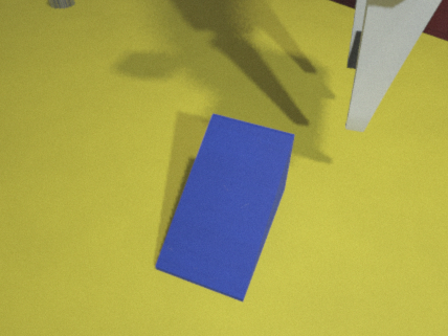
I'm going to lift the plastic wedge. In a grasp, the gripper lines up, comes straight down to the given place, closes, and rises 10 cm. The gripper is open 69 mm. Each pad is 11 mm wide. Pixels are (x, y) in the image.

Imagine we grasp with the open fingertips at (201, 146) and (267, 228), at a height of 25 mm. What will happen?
It slips out of the fingers as they lift.
